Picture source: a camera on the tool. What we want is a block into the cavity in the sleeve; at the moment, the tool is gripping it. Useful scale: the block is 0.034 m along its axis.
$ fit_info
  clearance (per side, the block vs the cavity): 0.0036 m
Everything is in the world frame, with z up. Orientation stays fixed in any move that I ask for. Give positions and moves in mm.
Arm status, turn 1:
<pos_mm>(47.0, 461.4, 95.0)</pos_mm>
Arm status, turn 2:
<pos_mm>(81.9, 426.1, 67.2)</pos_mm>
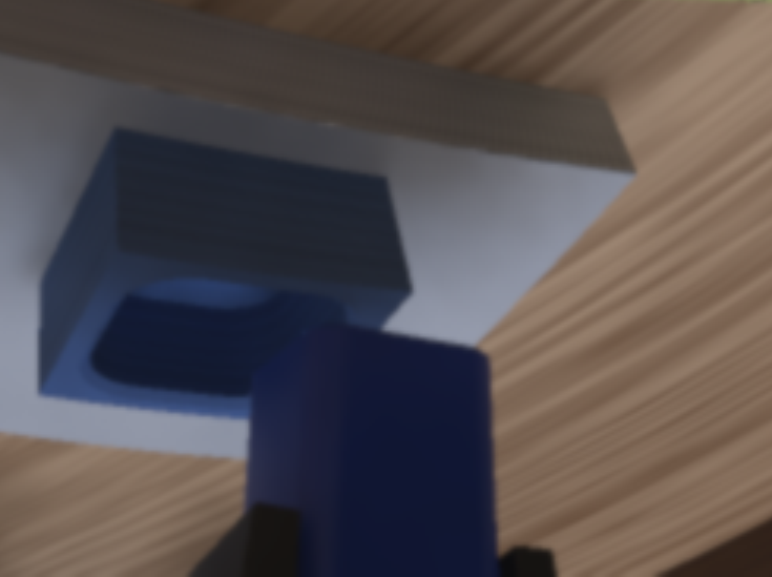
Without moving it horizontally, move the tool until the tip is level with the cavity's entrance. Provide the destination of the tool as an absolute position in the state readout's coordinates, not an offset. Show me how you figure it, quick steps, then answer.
Now at (81.9, 426.1, 67.2)
Move by (0.0, 0.0, -12.6)
x: 81.9 + 0.0 = 81.9
y: 426.1 + 0.0 = 426.1
z: 67.2 - 12.6 = 54.6
So: (81.9, 426.1, 54.6)
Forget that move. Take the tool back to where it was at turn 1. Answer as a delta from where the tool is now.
(-34.9, 35.3, 27.8)
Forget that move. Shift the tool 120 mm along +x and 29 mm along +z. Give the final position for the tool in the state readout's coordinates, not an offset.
(201.9, 426.1, 96.2)
